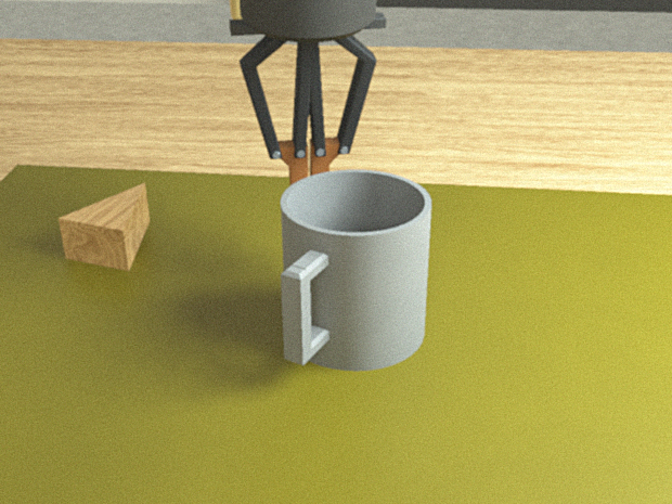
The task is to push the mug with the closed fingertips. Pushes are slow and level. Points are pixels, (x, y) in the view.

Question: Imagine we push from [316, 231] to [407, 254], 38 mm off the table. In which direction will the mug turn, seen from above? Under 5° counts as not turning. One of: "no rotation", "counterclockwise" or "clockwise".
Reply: clockwise
